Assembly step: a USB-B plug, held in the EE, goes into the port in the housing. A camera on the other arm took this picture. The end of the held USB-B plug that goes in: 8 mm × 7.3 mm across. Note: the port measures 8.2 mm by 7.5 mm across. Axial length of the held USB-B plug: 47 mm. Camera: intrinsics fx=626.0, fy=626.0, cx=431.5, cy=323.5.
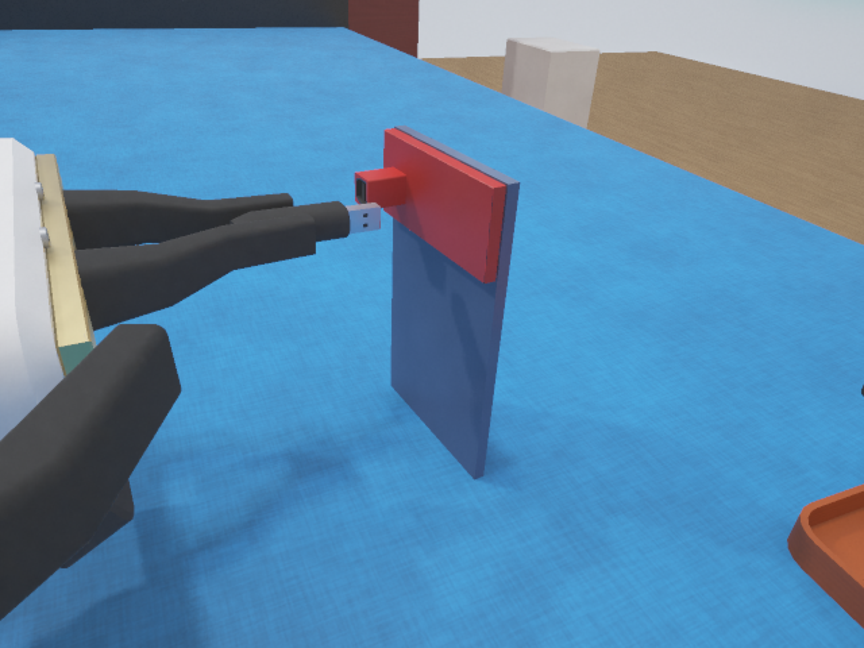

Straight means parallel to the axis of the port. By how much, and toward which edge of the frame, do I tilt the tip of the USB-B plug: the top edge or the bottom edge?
2° toward the top edge

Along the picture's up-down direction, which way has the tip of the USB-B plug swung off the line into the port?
Downward

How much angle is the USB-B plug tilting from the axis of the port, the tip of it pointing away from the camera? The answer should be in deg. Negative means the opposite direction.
-2

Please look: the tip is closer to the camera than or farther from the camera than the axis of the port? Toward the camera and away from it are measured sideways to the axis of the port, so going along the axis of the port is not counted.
closer

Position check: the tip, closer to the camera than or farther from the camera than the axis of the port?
closer
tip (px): (376, 214)
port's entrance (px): (361, 191)
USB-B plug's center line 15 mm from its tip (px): (334, 220)
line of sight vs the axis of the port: 66°
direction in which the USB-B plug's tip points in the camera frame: [0.87, -0.21, 0.45]

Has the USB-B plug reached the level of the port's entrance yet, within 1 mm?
yes
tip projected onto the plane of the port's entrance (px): (377, 214)
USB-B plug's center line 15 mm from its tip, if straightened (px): (335, 221)
